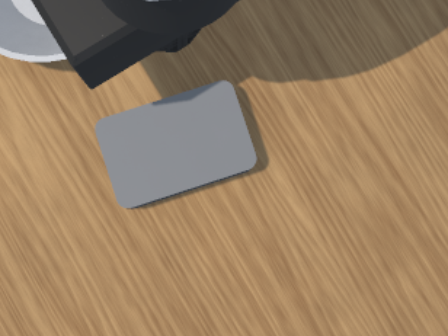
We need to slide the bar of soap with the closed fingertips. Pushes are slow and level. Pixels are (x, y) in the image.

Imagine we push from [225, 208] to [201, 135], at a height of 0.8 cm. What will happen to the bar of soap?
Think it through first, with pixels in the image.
In the image, it goes mostly up.
The center of mass is at [176, 145].
The push's line passes right of the center of mass.
Pushing up, right of the center of mass, turns it counterclockwise.
Answer: It slides, and turns counterclockwise by about 30° (seen from above).
